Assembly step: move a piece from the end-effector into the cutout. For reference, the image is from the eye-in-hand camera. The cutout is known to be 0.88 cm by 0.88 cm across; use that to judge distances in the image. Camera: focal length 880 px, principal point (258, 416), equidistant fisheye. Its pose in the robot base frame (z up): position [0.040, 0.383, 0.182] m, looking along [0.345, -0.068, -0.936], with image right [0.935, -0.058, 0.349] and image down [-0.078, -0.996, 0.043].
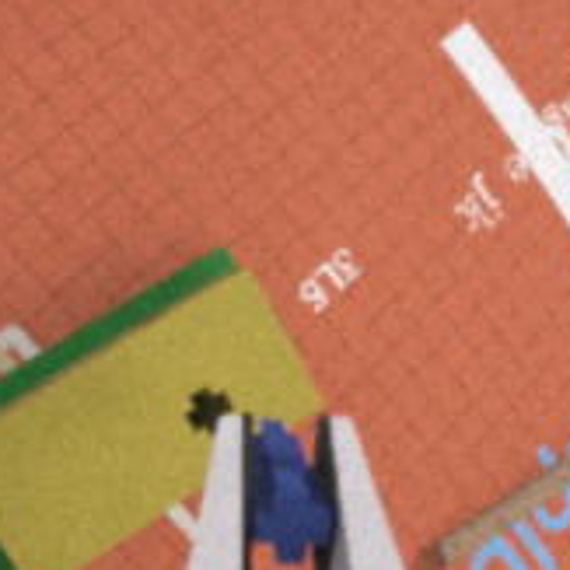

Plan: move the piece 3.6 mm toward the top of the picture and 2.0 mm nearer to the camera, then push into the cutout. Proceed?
No. Tilt the piece's rear end 10 degrees toward the top of the picture and 17 degrees further from the camera, pivoting on its tip. Twist it 31 degrees anticlockwise, as seen from its rear end. Then make that move, and push it straight in.
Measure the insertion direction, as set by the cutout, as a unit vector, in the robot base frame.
[0.00, 0.00, -1.00]
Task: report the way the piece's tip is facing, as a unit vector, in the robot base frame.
[0.32, 0.09, -0.94]
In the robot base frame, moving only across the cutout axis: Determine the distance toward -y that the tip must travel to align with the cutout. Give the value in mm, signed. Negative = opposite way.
-4.0
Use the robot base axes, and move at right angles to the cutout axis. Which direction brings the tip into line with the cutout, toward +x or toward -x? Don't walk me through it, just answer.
-x
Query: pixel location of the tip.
(270, 443)
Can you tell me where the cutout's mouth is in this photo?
(209, 411)
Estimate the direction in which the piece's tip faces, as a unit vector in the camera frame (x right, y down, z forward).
[-0.04, -0.16, 0.99]
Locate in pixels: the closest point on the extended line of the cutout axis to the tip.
(262, 418)
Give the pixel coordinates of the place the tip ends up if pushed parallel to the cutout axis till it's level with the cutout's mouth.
(216, 432)
